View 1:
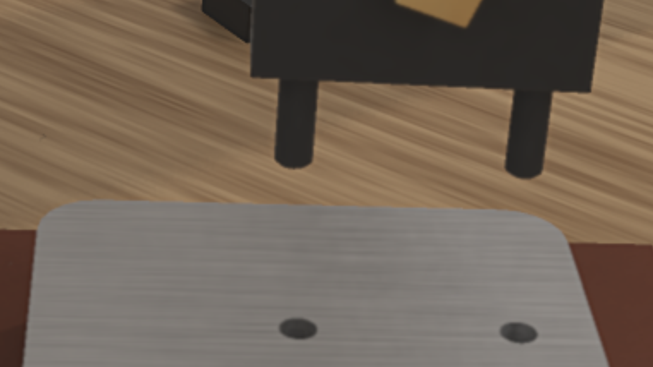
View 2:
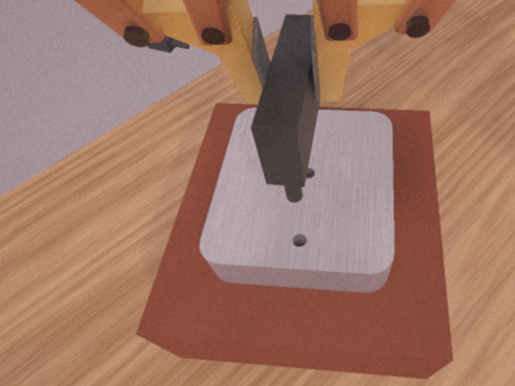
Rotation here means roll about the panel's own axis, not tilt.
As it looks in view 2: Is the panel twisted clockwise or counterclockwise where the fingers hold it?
clockwise
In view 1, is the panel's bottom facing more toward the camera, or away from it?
away
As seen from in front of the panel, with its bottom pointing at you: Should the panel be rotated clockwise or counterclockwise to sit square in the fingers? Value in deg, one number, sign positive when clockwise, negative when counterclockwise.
8
